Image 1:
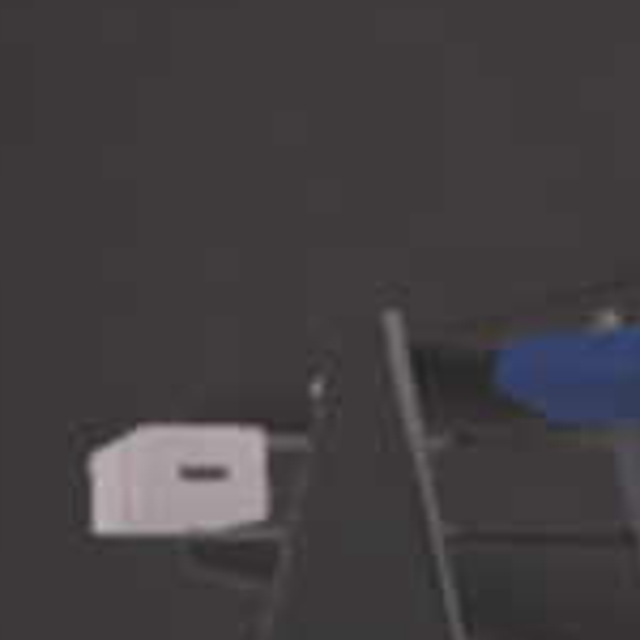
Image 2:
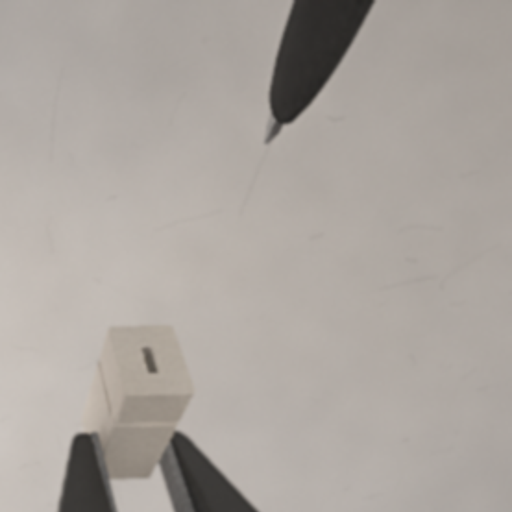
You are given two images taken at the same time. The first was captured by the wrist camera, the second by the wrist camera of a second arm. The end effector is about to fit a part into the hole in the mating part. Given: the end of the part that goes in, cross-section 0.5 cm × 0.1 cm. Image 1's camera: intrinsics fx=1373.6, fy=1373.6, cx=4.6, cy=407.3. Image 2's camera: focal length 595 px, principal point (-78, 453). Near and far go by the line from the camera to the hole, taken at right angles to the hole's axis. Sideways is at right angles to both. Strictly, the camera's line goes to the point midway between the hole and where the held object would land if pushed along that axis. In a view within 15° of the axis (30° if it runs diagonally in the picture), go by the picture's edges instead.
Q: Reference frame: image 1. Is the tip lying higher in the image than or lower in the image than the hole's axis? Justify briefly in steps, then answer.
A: Tip at (319, 396), hole at (203, 473)
Gap along the axis ≈ 33.5 mm
Pushed straight in, it lands at (202, 446)
Its miss has a component of 25.4 px toward the top of the picture
Scale that way ≈ 9.03 px/mm
Offset = 25.4 / 9.03 = 2.8 mm
So: Higher
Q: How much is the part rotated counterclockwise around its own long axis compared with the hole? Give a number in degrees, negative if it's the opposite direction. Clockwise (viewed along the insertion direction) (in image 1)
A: -18
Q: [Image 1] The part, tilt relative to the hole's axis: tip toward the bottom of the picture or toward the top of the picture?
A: Up
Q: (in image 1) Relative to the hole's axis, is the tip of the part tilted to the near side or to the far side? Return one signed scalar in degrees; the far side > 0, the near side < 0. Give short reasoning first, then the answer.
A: If it were straight, the part would be seen about 25° from end-on
It's seen about 38° from end-on
Its rear end leans 38 - 25 = 13° to the far side, so its tip points to the near side
So: -13
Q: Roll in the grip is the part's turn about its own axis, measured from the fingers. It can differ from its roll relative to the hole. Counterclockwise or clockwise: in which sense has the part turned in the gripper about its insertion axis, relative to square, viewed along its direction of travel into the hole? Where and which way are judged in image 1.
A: Clockwise
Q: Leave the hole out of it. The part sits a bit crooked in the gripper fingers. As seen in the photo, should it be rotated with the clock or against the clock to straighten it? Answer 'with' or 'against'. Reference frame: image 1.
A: against
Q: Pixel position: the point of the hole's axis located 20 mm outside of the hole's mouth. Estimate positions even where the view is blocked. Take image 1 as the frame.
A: (267, 449)
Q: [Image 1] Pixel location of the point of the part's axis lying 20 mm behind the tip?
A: (488, 385)
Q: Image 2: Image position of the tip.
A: (267, 135)
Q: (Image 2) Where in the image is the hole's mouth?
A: (149, 358)
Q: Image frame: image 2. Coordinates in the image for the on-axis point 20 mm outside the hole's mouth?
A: (194, 245)
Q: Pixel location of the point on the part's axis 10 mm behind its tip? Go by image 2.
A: (310, 43)
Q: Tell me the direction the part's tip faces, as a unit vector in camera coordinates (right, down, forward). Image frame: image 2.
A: [0.15, 0.33, 0.93]
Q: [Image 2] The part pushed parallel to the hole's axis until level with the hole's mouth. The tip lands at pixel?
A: (169, 357)
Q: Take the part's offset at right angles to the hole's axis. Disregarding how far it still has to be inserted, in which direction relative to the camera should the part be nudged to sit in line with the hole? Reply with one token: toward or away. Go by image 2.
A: toward
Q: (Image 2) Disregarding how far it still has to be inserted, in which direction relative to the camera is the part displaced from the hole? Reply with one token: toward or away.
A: away
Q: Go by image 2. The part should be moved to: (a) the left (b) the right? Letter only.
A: a
